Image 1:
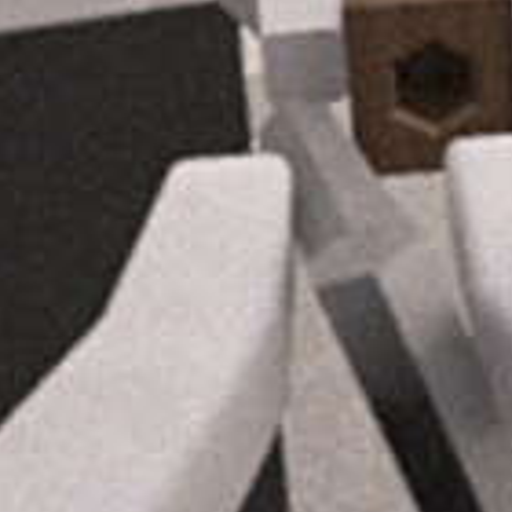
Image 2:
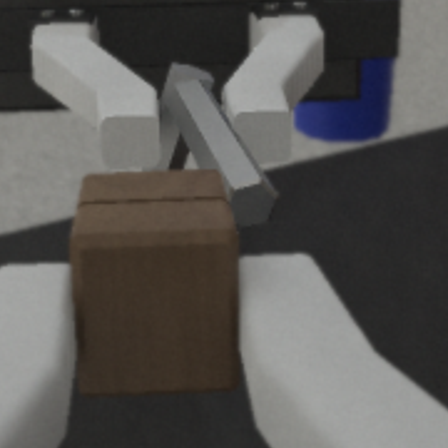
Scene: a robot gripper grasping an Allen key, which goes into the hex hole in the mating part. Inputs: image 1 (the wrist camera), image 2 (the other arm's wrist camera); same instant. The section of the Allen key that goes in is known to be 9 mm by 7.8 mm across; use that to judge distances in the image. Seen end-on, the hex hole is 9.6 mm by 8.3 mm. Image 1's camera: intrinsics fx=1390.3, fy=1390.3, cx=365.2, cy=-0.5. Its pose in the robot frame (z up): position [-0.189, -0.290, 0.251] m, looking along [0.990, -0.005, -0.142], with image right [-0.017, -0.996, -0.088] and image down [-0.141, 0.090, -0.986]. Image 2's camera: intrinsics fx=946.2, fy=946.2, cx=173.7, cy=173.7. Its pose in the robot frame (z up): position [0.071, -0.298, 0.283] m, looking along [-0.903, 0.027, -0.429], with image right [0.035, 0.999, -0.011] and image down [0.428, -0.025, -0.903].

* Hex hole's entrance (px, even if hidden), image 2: (154,241)
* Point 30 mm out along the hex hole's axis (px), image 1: (460,202)
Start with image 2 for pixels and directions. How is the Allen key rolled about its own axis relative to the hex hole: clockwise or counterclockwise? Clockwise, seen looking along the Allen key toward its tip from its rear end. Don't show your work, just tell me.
Counterclockwise
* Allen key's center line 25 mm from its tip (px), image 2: (213,141)
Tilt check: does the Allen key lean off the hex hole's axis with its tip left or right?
Right
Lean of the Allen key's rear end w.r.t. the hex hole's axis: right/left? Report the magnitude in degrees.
7.3° left
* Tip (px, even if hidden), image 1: (298,138)
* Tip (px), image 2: (251,205)
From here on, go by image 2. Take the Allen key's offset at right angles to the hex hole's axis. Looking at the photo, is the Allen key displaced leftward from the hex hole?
No
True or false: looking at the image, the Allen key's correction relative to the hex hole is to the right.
False
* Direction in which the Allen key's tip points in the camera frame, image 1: [-0.17, -0.13, 0.98]
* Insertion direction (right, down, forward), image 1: [-0.03, -0.28, 0.96]
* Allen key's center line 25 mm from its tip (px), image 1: (335,207)
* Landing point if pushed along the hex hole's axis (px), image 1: (300,96)
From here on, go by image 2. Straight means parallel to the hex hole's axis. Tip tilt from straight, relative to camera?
9.1° away from the camera.
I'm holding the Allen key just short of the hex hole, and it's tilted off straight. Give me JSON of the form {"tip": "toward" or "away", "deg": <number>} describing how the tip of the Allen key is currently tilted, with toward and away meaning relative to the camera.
{"tip": "away", "deg": 9.1}
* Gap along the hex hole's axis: 12.3 mm
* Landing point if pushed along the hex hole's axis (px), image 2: (261,235)
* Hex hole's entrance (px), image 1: (434,87)
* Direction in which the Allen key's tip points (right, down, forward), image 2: [0.19, 0.41, -0.89]
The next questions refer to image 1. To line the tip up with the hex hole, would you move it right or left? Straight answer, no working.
Right
